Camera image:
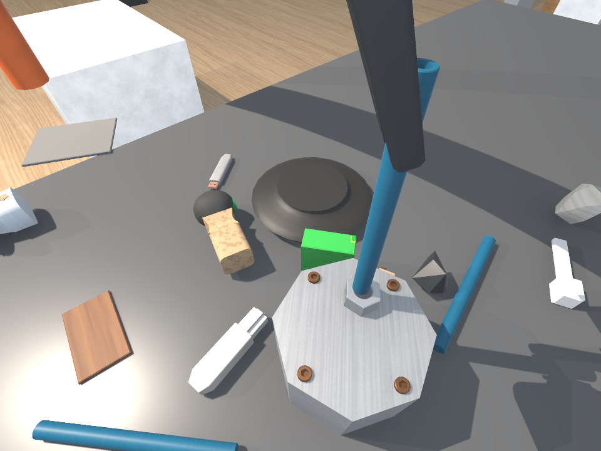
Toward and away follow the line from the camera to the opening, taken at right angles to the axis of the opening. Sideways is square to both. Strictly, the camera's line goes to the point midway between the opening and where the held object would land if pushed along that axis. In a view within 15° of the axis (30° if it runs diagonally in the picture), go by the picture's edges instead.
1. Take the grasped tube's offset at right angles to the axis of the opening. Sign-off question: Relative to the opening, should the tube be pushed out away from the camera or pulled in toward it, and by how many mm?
In toward the camera, 1.0 mm
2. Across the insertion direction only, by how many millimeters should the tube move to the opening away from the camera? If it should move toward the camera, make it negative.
-1.0 mm
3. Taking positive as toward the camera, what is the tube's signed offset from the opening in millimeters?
-1.0 mm
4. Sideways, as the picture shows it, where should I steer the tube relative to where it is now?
Further right
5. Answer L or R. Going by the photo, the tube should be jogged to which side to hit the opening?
R
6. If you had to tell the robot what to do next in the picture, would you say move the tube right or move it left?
I'd say move it right.
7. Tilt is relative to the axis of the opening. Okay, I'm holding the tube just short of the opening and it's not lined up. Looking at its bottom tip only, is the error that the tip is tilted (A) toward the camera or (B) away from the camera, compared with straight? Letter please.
A
